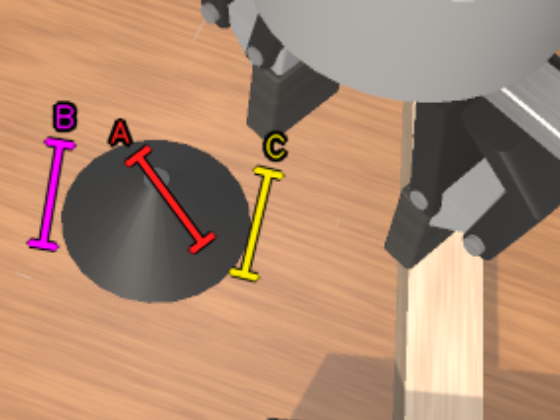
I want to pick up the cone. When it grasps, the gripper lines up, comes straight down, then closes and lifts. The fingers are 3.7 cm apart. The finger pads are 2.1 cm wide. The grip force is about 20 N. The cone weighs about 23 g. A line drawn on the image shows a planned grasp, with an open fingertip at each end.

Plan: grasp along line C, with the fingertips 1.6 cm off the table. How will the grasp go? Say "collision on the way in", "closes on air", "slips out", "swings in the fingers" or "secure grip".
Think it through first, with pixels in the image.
Open fingertips: [244, 274] and [268, 172]
Way in: clear.
Between the pads: nothing. They close 0.8 cm short of it.
Answer: closes on air
